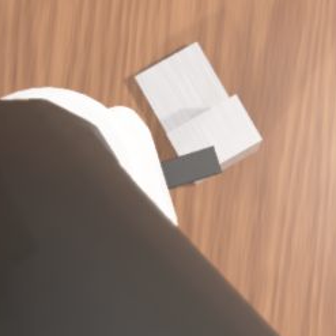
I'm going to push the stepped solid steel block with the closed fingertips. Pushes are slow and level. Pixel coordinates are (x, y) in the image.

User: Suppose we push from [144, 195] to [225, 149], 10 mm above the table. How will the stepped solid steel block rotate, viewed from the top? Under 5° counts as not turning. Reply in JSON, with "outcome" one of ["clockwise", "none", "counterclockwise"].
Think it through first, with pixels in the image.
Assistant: In the image, it goes mostly right.
The center of mass is at [207, 130].
The push's line passes below the center of mass.
Pushing right, below the center of mass, turns it counterclockwise.
Answer: {"outcome": "counterclockwise"}
